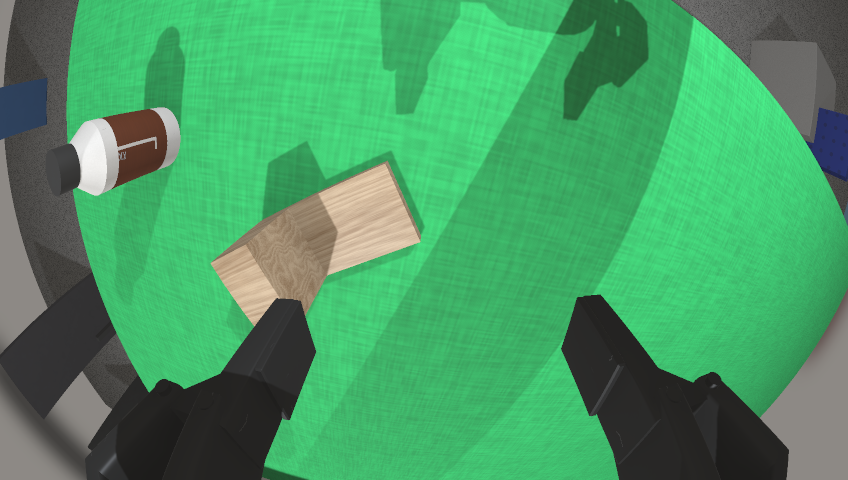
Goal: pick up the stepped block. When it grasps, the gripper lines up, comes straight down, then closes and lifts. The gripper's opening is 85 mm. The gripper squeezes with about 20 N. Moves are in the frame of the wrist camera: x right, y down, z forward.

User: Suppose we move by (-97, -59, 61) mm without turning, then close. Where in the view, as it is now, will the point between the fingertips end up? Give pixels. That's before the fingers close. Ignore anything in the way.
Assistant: (260, 185)

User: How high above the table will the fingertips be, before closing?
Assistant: 33 mm

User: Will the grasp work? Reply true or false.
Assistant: false
